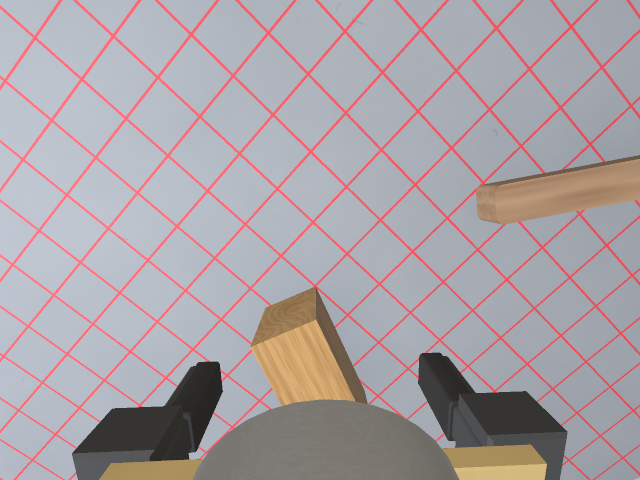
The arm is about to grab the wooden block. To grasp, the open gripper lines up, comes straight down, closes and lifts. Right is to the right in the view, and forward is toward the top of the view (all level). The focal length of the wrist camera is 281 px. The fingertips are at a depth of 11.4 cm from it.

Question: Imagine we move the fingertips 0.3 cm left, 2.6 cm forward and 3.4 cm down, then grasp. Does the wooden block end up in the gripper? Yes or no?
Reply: No
